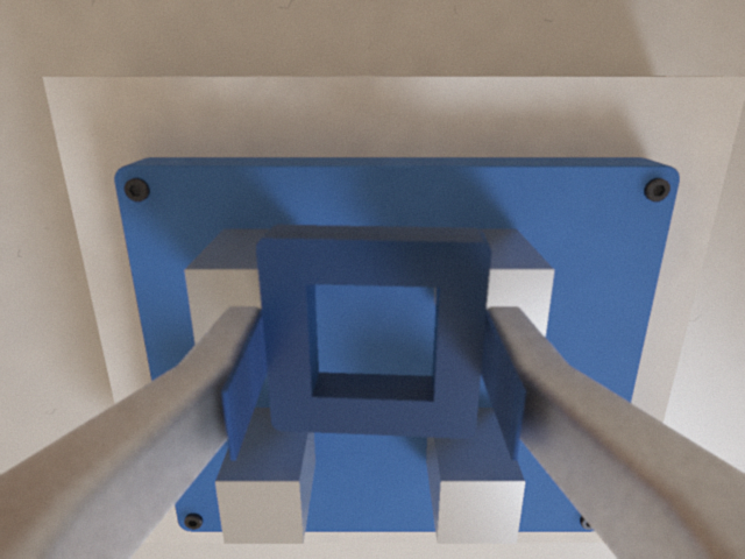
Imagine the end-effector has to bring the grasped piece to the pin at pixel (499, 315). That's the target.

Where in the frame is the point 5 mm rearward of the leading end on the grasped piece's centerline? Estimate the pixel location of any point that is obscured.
[373, 336]

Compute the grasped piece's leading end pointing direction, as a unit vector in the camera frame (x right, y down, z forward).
[0.06, -0.37, 0.93]

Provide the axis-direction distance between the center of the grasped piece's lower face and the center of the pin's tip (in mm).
10.4 mm

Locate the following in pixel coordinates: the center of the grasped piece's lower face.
[375, 323]

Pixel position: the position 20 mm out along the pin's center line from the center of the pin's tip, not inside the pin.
[527, 368]

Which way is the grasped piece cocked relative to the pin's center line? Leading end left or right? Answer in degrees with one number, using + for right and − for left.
3

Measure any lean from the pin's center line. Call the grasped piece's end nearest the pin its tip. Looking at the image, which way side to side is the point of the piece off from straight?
Right

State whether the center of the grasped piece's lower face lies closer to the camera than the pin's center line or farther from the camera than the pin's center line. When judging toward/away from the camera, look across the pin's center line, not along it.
closer

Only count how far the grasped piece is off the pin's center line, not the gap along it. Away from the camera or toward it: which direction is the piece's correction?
Away from the camera.

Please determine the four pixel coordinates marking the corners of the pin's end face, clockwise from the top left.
[453, 269], [554, 269], [542, 357], [448, 357]

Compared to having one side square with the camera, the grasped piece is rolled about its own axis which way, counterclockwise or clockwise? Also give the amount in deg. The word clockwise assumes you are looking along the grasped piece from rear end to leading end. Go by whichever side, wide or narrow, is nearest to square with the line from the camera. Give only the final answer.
counterclockwise, 7°

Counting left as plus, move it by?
-22.7 mm
